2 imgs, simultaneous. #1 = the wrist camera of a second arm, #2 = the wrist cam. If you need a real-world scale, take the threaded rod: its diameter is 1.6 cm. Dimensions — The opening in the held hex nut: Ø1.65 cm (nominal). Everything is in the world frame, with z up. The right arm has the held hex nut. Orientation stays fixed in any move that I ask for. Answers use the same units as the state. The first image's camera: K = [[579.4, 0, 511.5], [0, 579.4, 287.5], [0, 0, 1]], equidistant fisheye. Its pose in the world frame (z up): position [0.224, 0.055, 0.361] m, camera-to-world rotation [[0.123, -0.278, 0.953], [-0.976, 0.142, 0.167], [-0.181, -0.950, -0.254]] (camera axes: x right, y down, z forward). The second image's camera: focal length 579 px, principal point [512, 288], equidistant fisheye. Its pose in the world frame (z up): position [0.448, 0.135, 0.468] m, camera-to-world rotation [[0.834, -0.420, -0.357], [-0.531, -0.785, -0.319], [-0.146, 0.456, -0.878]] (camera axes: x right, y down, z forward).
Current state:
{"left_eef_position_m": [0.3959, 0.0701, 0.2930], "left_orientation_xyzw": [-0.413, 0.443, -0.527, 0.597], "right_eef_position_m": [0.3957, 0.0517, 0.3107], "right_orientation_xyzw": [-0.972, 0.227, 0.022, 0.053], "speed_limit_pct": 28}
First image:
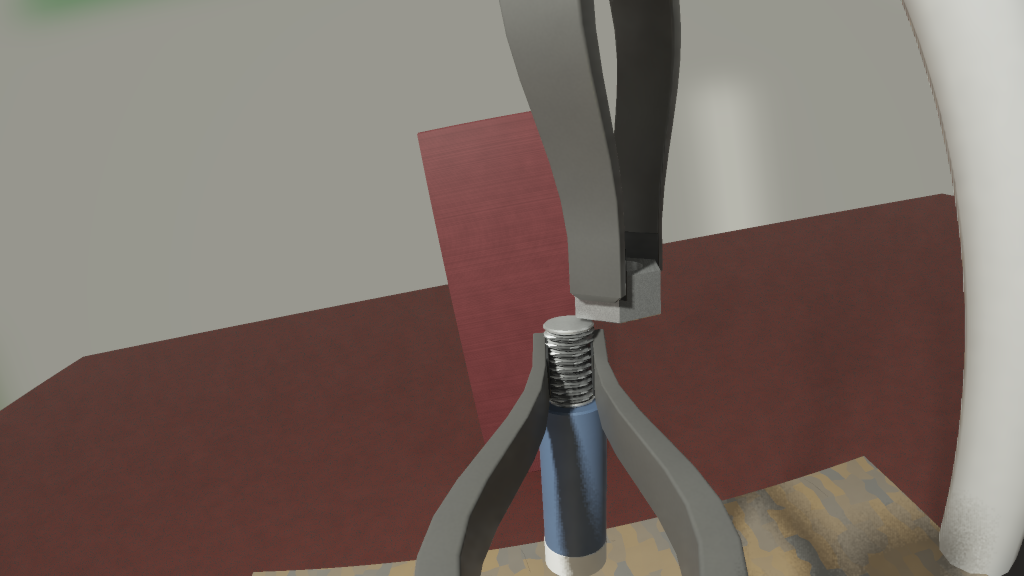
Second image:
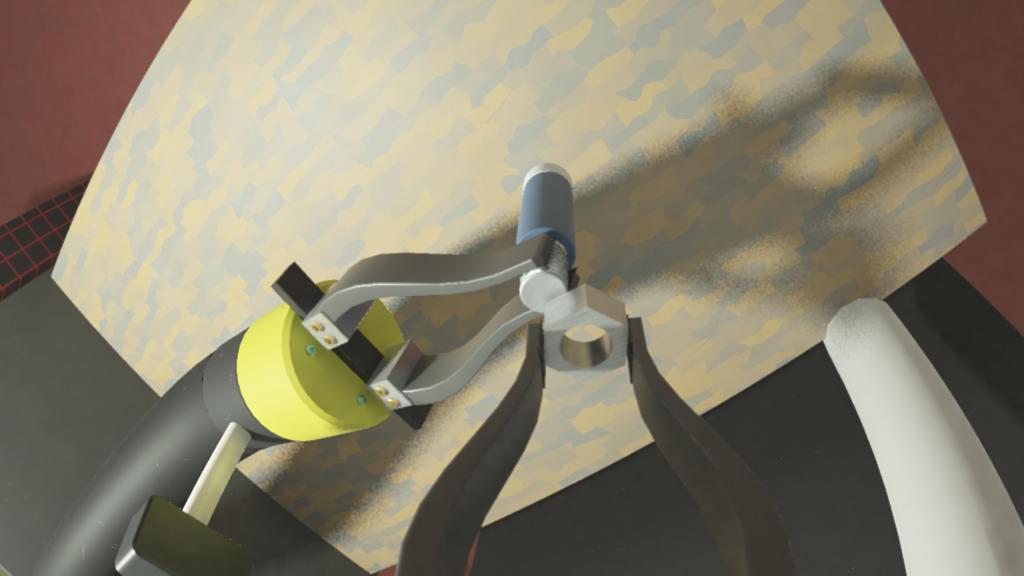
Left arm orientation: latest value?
[-0.413, 0.443, -0.527, 0.597]

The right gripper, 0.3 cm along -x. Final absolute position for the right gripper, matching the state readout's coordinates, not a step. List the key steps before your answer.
Now at [0.3957, 0.0517, 0.3107]
Move by [-0.0030, 0.0000, 0.0000]
x: 0.3957 - 0.0030 = 0.3927
y: 0.0517 + 0.0000 = 0.0517
z: 0.3107 + 0.0000 = 0.3107
So: [0.3927, 0.0517, 0.3107]
